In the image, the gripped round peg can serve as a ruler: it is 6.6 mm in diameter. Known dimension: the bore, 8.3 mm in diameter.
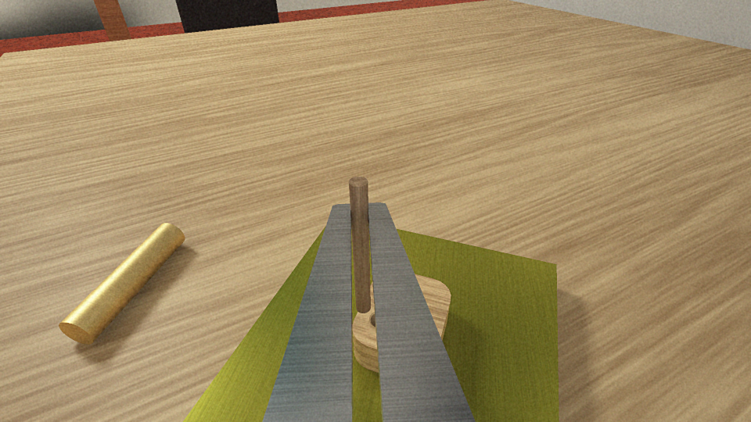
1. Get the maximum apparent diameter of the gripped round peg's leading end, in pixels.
15
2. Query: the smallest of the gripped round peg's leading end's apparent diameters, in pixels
12
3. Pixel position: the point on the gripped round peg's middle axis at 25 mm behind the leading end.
(361, 267)
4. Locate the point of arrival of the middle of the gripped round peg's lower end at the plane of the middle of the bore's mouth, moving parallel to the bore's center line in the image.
(363, 316)
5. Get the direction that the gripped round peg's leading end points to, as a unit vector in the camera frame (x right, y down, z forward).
[0.01, 0.80, 0.60]
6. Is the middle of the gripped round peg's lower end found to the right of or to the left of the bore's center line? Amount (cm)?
0.72 cm left
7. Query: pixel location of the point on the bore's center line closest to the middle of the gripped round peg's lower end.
(379, 310)
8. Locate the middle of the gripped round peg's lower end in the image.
(363, 307)
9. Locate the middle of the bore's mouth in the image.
(379, 319)
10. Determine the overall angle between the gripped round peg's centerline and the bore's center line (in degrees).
0
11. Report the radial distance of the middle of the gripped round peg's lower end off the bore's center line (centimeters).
0.74
